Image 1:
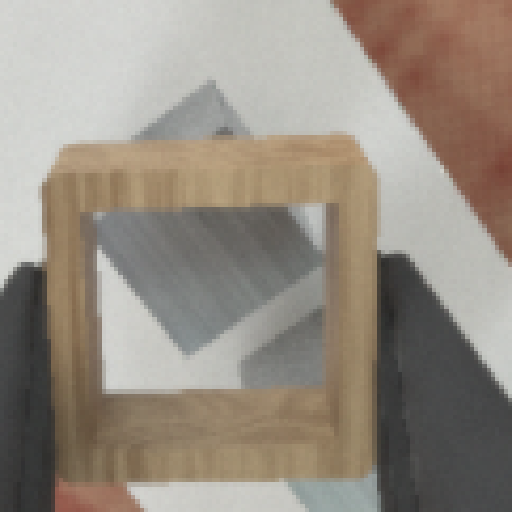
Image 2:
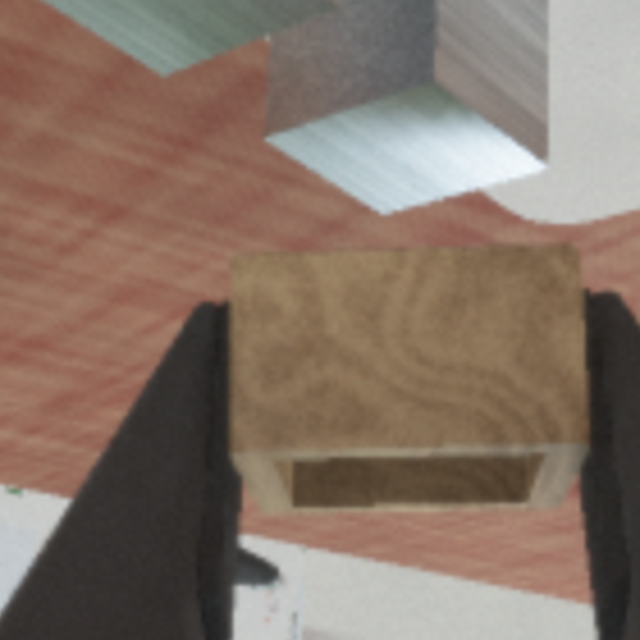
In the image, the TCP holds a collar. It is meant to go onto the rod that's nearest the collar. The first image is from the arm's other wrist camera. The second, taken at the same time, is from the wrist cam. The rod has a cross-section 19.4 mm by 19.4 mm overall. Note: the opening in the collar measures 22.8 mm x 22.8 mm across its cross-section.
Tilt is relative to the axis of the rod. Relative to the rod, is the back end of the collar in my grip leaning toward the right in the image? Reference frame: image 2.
Yes
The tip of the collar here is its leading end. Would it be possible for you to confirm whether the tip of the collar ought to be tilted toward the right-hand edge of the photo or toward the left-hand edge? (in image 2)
It ought to be tilted toward the right-hand edge.
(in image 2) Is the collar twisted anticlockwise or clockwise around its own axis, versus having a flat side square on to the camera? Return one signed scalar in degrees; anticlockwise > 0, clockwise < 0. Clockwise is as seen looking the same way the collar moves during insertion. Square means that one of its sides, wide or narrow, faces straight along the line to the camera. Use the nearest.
0.0
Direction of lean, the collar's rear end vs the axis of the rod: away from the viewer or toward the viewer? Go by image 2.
away
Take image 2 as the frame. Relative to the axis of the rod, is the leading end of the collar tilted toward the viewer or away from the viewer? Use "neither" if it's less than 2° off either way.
toward
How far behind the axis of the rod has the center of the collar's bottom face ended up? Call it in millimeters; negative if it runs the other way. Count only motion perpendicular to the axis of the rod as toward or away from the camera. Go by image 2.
+0.6
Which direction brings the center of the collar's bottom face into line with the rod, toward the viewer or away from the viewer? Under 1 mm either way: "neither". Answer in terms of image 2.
neither
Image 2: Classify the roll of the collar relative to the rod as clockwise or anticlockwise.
clockwise
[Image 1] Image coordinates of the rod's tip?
(205, 245)
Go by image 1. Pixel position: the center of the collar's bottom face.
(210, 283)
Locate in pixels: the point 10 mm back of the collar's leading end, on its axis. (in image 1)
(211, 310)
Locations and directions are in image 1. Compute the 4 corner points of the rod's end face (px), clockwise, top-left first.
(83, 229), (226, 124), (326, 261), (186, 358)
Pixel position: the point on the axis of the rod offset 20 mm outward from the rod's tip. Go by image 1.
(217, 306)
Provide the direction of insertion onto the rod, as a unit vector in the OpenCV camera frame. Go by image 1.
[-0.01, -0.40, 0.91]
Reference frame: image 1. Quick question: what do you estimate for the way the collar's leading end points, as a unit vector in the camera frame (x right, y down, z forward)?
[0.05, -0.34, 0.94]
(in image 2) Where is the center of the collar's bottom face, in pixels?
(405, 301)
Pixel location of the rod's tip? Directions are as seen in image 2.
(406, 153)
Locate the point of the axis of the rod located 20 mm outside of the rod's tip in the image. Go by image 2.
(398, 350)
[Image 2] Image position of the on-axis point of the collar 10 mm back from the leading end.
(407, 405)
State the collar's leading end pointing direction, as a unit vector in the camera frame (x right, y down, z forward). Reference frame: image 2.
[-0.01, -0.98, 0.21]
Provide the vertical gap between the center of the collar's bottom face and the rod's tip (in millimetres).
14.9
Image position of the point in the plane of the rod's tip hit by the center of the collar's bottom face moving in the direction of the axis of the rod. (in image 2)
(410, 156)
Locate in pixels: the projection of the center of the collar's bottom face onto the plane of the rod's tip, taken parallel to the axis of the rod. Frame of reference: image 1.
(202, 240)
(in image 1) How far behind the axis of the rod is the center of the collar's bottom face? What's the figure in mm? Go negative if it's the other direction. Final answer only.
-0.7
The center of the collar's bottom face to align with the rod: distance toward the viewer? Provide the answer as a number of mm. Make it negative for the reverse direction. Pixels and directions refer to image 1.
-0.7
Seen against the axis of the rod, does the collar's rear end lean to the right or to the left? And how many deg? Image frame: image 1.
2.4° left
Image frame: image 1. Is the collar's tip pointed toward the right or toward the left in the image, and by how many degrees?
Toward the right, 2.4°
